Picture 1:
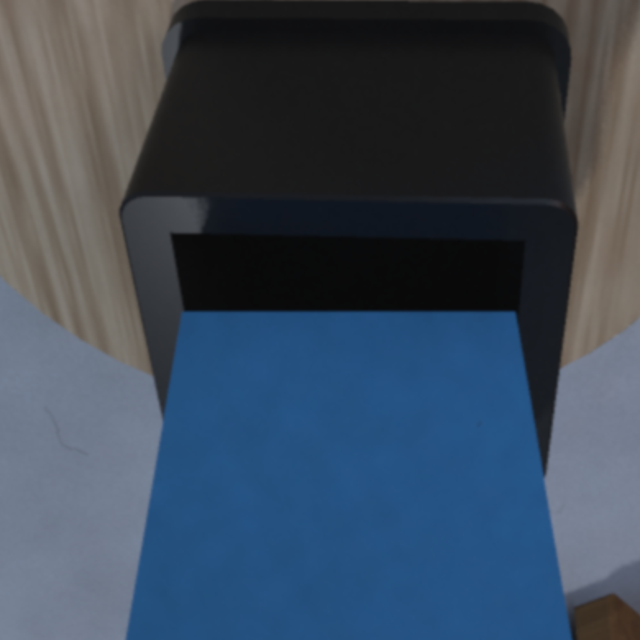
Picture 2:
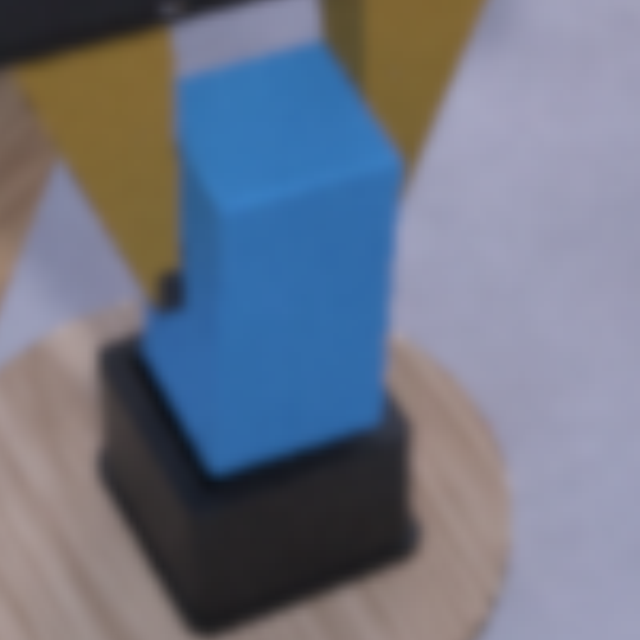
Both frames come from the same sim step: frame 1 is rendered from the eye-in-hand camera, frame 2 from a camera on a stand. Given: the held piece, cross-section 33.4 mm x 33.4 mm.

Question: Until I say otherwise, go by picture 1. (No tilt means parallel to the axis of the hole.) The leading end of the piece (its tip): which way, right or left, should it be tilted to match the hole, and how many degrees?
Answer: Right, 4.0°
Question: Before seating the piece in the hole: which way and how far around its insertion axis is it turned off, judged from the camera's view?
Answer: clockwise 1.8°
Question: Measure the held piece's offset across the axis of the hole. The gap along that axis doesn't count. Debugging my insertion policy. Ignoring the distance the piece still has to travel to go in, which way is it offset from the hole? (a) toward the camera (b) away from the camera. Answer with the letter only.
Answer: b
